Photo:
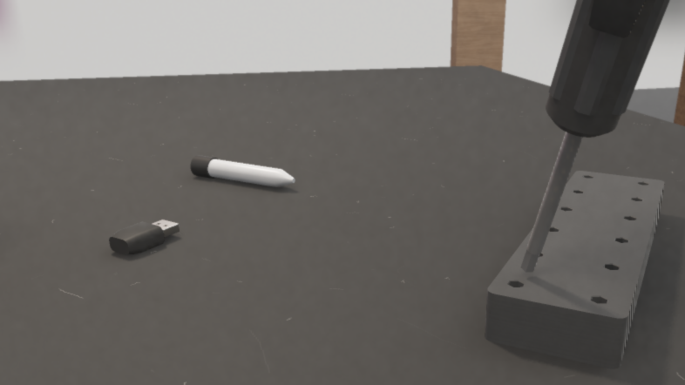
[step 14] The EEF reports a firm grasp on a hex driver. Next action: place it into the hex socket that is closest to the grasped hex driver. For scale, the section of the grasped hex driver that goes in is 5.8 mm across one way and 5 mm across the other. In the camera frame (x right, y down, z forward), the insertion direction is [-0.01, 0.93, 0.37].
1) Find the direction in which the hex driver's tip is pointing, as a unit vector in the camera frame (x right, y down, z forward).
[-0.13, 0.74, 0.66]
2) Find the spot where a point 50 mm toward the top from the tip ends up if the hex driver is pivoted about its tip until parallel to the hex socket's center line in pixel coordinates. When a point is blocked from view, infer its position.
x=538, y=141
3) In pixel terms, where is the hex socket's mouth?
x=516, y=283
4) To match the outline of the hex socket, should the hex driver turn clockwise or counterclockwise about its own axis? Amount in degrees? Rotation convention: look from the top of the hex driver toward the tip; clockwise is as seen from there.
Can't tell exactly from this view: somewhere between 26° clockwise and 5° counterclockwise. A closer look or another angle would help.
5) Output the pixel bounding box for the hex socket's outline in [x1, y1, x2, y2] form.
[508, 280, 524, 287]
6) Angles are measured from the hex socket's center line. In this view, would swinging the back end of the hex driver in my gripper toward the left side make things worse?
No
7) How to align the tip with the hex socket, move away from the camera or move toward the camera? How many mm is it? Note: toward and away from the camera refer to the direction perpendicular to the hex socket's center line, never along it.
toward, 8 mm
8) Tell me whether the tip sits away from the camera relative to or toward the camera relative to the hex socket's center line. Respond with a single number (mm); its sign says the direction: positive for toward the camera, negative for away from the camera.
-8
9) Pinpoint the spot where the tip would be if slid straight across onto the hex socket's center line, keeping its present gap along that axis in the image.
x=516, y=275
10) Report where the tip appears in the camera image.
x=527, y=268
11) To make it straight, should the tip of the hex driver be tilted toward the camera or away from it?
The tip should be tilted 19° toward the camera.
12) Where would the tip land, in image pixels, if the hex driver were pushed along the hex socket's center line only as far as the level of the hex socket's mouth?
x=526, y=276
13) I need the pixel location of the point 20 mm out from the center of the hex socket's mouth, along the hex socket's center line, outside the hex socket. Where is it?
x=520, y=234
